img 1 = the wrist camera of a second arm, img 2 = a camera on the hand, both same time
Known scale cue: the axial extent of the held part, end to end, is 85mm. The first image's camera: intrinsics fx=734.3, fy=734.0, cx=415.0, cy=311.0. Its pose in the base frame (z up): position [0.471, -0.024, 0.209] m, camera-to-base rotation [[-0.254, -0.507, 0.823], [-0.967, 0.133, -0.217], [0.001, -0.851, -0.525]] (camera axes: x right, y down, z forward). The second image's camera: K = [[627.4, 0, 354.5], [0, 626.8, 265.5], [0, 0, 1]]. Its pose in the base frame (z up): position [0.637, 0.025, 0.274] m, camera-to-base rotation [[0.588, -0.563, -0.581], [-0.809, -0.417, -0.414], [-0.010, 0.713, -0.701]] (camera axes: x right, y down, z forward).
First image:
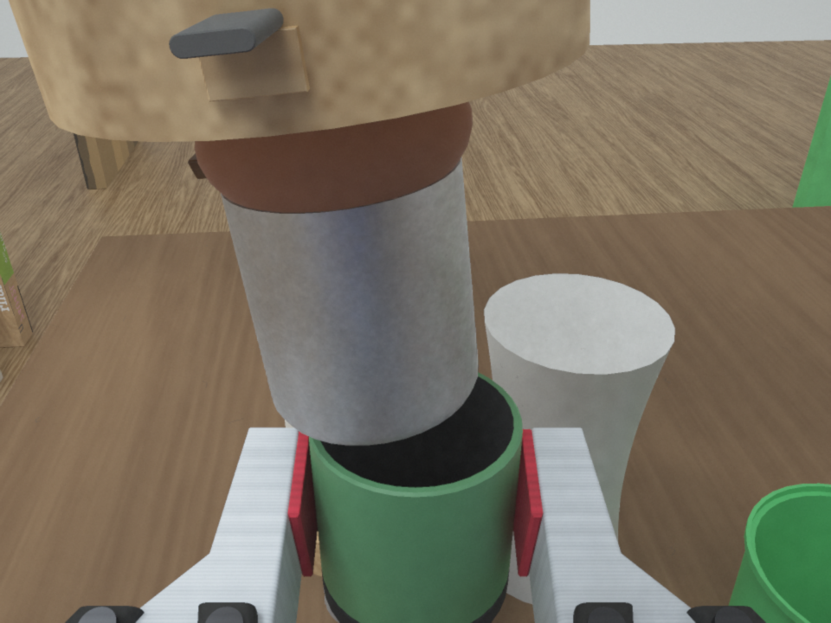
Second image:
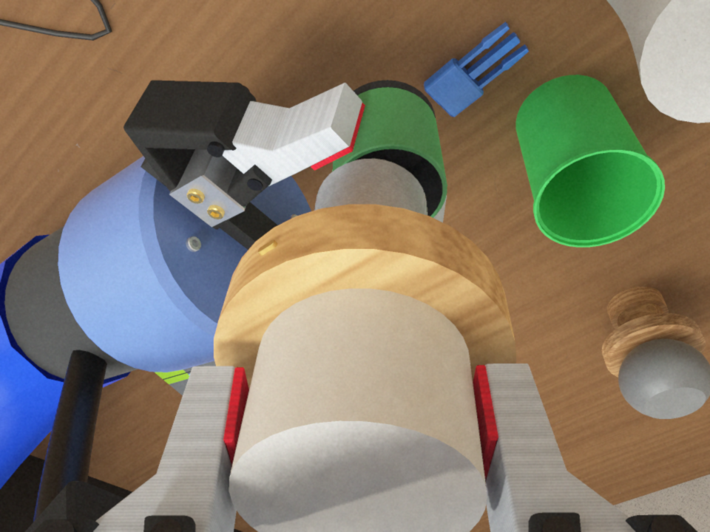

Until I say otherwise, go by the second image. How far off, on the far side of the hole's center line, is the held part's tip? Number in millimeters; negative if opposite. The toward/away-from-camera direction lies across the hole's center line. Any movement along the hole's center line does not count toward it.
-3.2
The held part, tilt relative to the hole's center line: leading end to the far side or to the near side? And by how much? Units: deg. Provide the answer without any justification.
far side, 6°
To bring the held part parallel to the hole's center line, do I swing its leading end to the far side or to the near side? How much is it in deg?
near side, 6°
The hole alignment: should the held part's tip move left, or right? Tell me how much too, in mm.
right, 5.1 mm
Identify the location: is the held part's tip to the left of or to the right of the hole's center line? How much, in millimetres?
left, 5.1 mm
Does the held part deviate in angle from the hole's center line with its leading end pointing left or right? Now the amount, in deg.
right, 2°
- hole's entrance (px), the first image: (415, 417)
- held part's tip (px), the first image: (376, 381)
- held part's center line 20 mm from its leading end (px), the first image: (355, 253)
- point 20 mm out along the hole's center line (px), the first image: (415, 301)
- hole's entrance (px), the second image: (389, 193)
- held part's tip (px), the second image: (371, 204)
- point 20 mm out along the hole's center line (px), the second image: (392, 242)
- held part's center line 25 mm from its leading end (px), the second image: (368, 264)
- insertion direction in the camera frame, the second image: [0.00, -0.71, 0.71]
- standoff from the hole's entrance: 8.3 mm
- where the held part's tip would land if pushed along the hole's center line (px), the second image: (370, 185)
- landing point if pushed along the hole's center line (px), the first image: (377, 427)
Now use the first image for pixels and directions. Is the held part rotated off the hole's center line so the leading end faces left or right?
right
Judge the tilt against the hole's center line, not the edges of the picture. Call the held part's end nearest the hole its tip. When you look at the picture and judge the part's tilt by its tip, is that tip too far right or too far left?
The tip is too far right.
